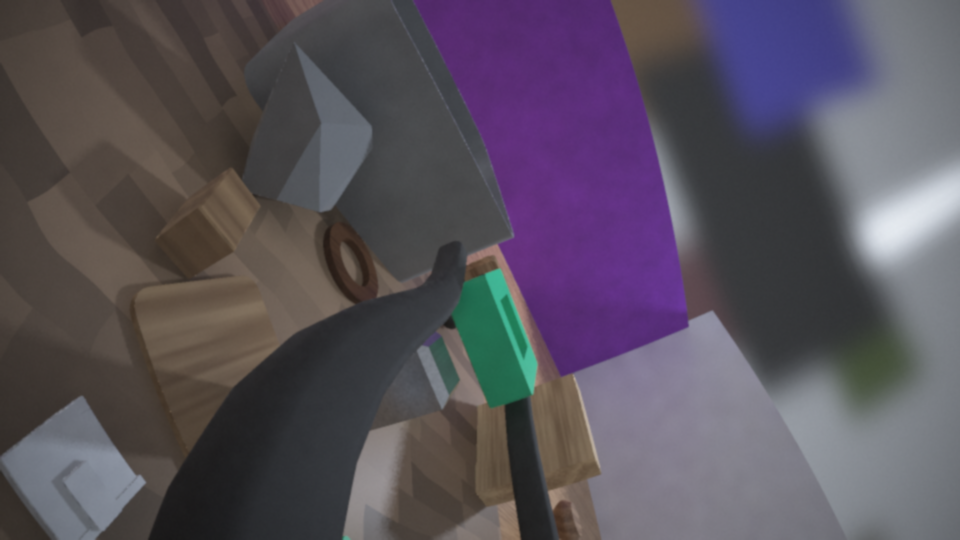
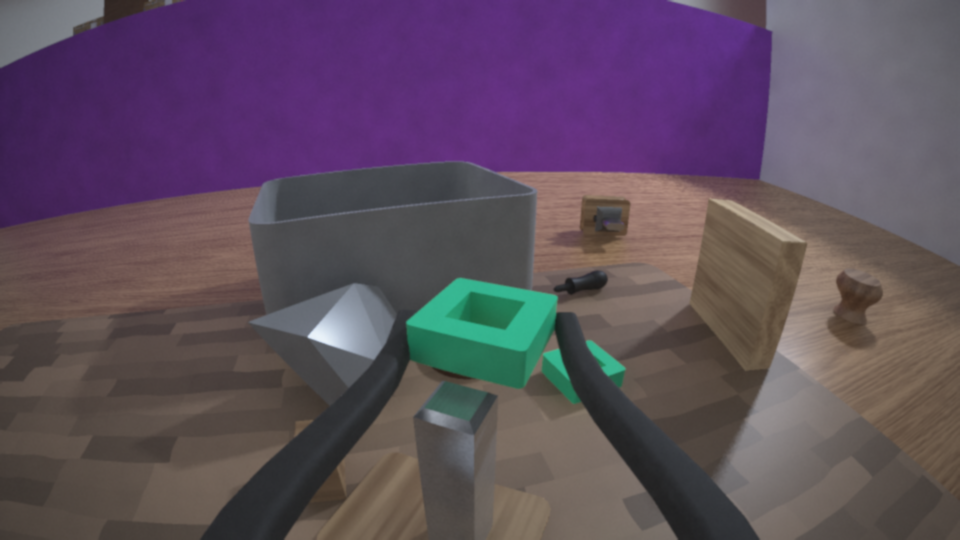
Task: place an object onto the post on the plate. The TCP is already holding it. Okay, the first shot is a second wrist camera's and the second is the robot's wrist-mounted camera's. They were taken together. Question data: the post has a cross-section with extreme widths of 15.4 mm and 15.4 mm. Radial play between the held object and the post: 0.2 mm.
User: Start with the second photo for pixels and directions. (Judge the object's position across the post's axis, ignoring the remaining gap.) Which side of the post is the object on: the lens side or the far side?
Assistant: the far side
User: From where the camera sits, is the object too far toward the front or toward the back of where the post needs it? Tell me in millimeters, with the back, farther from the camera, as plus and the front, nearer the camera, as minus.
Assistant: +17.7 mm
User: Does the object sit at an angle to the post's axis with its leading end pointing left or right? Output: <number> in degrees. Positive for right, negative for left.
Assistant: 0
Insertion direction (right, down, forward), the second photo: [-0.01, 0.92, 0.40]
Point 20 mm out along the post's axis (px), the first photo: [529, 334]
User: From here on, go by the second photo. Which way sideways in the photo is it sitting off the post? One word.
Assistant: right
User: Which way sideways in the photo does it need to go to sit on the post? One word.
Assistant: left
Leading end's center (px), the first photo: [477, 339]
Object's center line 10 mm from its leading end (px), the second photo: [486, 311]
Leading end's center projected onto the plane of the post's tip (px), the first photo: [462, 344]
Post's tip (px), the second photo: [456, 400]
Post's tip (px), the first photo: [445, 364]
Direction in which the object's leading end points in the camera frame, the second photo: [-0.01, 0.92, 0.40]
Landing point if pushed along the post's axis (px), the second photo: [485, 358]
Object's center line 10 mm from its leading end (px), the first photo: [512, 326]
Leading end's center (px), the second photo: [485, 344]
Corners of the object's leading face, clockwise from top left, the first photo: [441, 291], [467, 281], [504, 375], [489, 410]
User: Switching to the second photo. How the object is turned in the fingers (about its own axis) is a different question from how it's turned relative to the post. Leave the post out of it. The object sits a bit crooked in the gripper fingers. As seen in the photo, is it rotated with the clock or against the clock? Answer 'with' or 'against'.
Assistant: with
